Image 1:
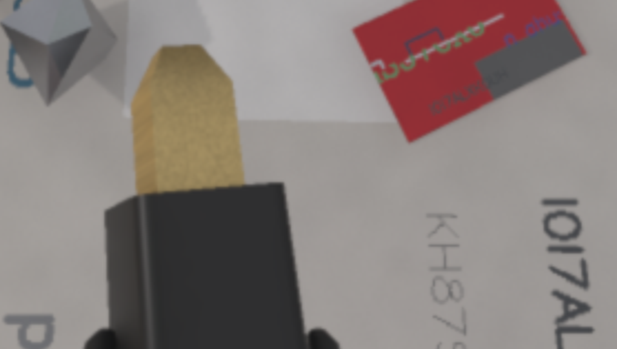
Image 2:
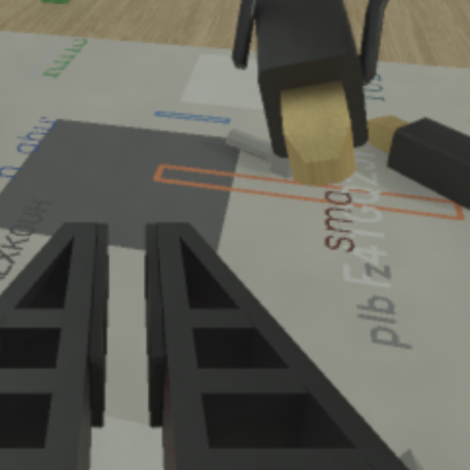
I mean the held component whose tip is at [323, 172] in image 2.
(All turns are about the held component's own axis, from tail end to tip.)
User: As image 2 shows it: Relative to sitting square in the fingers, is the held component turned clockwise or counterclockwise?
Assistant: Counterclockwise
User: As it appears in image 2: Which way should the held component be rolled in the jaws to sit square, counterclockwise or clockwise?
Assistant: Clockwise
